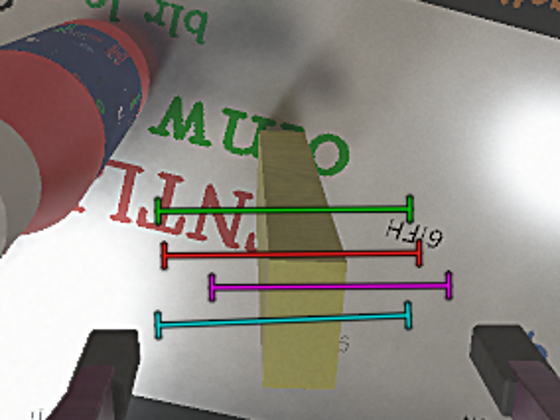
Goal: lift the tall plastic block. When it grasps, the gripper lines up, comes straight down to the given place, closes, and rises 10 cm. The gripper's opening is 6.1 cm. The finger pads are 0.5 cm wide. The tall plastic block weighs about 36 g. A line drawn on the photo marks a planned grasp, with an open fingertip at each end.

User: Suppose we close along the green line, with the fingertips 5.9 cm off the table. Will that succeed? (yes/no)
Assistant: yes
